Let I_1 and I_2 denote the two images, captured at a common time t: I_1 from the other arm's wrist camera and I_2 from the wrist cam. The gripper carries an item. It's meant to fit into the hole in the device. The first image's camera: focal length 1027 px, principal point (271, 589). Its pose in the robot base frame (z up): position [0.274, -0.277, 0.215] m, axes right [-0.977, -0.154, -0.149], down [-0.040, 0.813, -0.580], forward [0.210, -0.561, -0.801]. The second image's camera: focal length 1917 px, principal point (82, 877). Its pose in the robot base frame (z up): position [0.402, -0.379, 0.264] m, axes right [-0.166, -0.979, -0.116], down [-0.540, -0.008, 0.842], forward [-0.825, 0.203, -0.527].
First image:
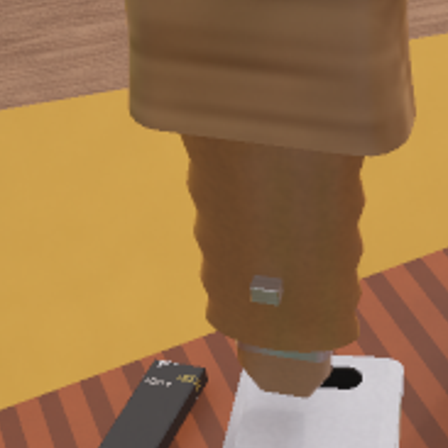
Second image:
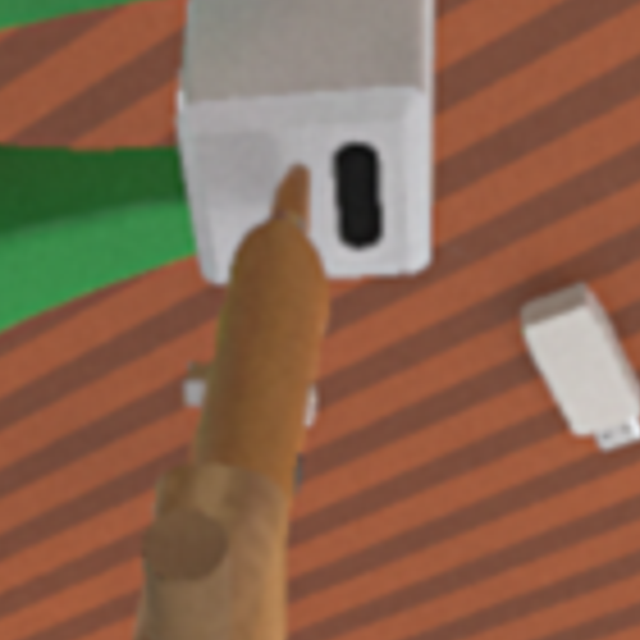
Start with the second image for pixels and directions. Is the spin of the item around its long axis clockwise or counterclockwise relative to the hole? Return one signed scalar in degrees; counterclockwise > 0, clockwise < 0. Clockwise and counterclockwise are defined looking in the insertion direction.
-6
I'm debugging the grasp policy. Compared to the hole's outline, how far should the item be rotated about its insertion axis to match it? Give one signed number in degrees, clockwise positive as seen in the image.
-6°
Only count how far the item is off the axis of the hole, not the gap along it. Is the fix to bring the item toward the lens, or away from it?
Away from the lens, 2 mm.
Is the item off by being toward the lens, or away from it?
Toward the lens, 2 mm.
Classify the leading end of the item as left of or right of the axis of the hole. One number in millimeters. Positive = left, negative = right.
5
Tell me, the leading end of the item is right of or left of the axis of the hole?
Left
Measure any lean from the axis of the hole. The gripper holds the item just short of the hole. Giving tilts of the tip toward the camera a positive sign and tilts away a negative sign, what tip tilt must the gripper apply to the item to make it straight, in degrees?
-3°
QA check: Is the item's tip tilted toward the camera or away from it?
The tip is tilted 3° toward the camera.
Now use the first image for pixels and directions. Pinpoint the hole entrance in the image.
(314, 376)
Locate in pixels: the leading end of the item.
(285, 388)
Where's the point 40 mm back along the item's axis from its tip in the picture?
(268, 78)
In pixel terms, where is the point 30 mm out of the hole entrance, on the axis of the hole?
(305, 147)
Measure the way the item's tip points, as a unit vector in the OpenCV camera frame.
[0.05, 0.48, 0.87]
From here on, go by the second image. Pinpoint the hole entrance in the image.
(358, 197)
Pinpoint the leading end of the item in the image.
(299, 193)
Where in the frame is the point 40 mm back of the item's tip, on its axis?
(217, 599)
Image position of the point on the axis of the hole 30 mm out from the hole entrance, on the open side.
(347, 481)
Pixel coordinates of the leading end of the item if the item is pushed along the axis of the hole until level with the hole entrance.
(300, 175)
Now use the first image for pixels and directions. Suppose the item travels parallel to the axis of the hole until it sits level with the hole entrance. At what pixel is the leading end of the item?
(286, 401)
